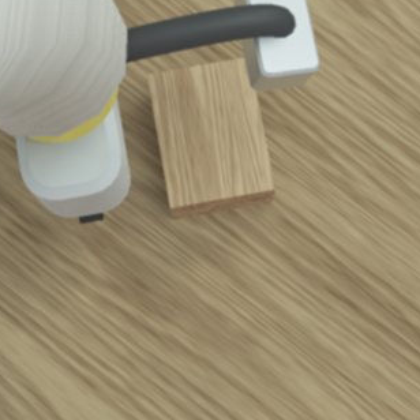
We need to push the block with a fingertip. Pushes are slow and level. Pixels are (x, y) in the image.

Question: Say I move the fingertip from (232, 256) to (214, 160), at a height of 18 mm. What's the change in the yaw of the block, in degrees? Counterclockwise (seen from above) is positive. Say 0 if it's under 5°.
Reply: 0
